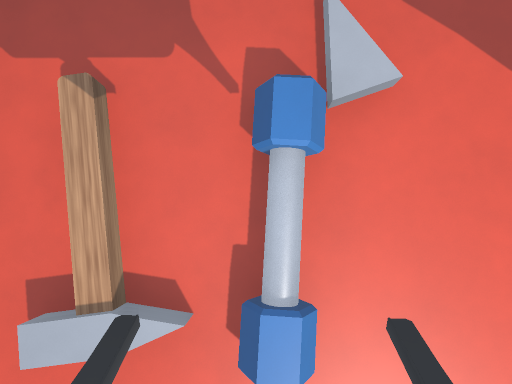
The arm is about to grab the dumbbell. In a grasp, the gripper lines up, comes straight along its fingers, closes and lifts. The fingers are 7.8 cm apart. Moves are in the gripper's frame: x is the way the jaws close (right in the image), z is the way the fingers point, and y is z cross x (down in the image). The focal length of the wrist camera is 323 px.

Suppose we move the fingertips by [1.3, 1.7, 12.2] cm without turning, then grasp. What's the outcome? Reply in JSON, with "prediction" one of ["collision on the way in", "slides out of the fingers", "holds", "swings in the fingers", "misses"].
{"prediction": "holds"}
